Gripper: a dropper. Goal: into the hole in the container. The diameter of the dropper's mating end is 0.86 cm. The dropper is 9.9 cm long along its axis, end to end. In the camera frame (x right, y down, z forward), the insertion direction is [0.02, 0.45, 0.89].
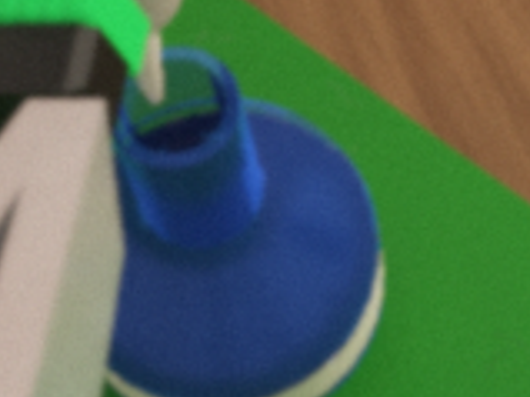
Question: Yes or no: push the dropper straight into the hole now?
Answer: Yes. It's lined up and straight, so push it straight in.
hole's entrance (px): (173, 105)
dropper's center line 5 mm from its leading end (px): (149, 79)
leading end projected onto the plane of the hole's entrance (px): (157, 103)
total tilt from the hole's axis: 0°
